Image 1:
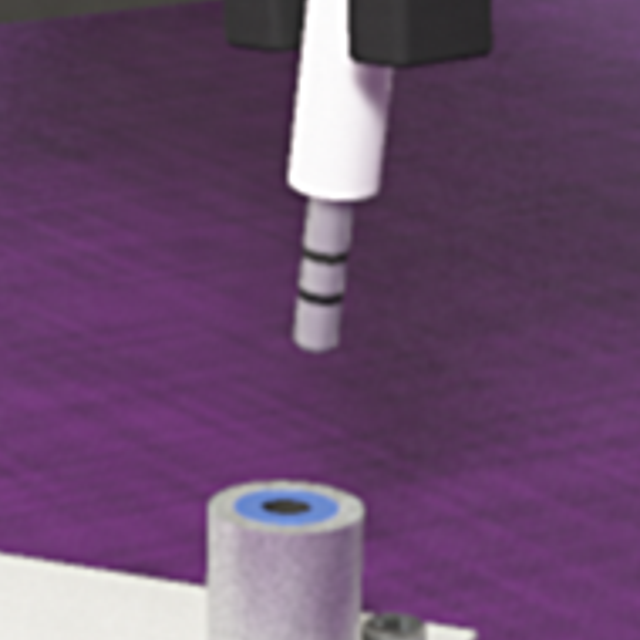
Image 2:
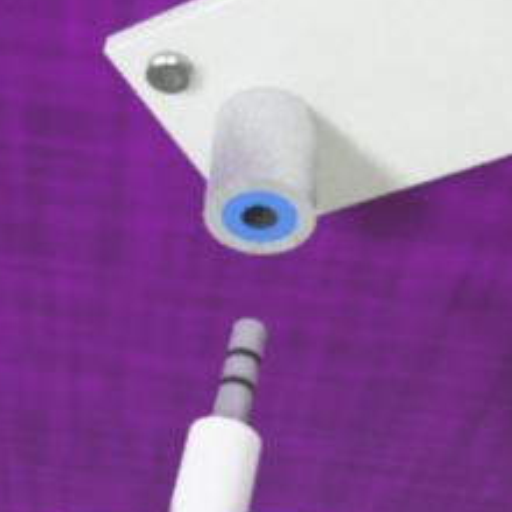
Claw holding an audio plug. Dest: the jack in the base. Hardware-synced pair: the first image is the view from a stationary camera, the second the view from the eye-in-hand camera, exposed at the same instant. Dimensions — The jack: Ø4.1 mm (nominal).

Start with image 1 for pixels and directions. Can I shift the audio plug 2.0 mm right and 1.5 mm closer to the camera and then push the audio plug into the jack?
No. That move goes the wrong way. Tilt the audio plug's tail end 4° left and 6° farther from the camera, pivoting on its tip. Move the audio plug 2.0 mm left and 1.5 mm closer to the camera. Then guide it straight in.
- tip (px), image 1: (315, 346)
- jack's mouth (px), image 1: (286, 507)
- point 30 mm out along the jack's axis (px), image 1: (296, 148)
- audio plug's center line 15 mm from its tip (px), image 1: (335, 171)
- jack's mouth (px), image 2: (259, 217)
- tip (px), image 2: (251, 325)
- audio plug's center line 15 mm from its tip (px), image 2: (223, 447)
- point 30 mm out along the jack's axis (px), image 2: (242, 451)
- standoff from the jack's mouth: 13.3 mm
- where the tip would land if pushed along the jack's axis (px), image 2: (258, 231)
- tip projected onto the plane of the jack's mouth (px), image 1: (310, 501)

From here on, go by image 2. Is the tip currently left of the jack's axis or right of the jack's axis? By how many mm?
0.0 mm
